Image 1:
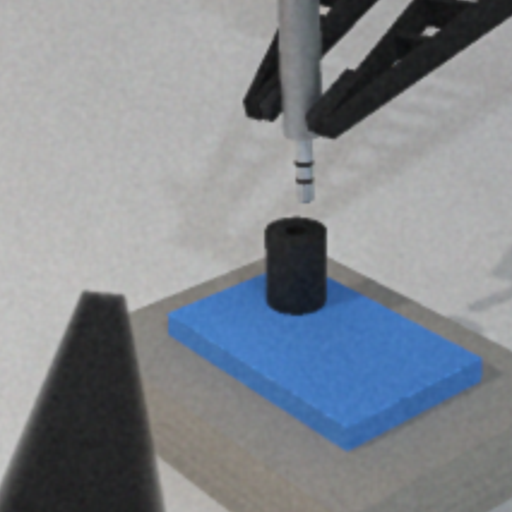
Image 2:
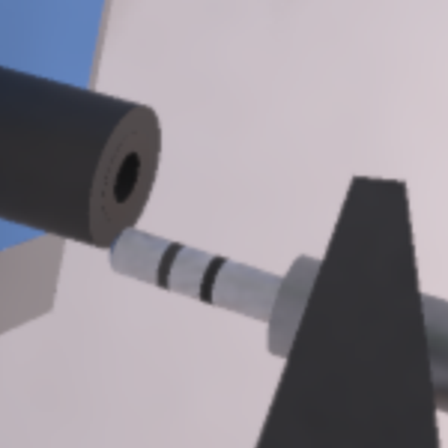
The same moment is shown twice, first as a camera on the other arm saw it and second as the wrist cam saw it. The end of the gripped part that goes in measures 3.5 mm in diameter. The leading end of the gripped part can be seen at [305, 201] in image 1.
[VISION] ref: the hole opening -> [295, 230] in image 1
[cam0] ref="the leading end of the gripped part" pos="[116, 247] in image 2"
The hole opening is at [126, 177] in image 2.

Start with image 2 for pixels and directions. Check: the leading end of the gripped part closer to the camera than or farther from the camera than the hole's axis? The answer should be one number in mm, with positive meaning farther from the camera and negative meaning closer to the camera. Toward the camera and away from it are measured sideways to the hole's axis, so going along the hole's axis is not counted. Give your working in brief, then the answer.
Image 2: tip at [116, 247], hole at [126, 177]
Image 1: tip at [305, 201], hole at [295, 230]
Let g be the gap along the axis, d the offset away from image 2's camera, and s the offset downward in image 2
s ≈ 5.3 mm
In image 2 it looks 0.9 mm out along the axis: 0.92 g + 0.4 d - 0.01 s = 0.9
In image 1 it looks 1.8 mm across the axis (right is positive): -0.9 d - 0.43 s = 1.8
Solving: g = 3.0 mm, d = -4.5 mm
So: -4.5
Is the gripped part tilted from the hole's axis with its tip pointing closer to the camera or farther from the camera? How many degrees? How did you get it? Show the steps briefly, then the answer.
If it were straight, the gripped part would be seen about 67° from end-on
It's seen about 69° from end-on
Its back end leans 69 - 67 = 2° farther from the camera, so its tip points closer to the camera
So: closer, 2 degrees
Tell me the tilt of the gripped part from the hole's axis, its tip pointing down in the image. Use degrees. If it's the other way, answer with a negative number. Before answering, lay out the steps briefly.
Tip at [116, 247]
20 mm back along its center line: [365, 329]
If it were straight, that would be at [365, 321]
The difference has a component of 7.9 px down in the image
At about 14.25 px/mm, that's 7.9 / 14.25 = 0.6 mm
Its back end leans asin(0.6 / 20) = 2° that way, so its tip points up in the image
So: -2
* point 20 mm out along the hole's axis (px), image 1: [295, 132]
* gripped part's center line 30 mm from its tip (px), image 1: [300, 52]
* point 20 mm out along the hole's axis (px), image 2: [364, 244]
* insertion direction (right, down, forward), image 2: [-0.94, -0.22, 0.26]
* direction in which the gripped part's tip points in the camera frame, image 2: [-0.94, -0.25, 0.24]
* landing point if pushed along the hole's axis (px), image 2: [81, 237]
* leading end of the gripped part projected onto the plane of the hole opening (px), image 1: [305, 214]
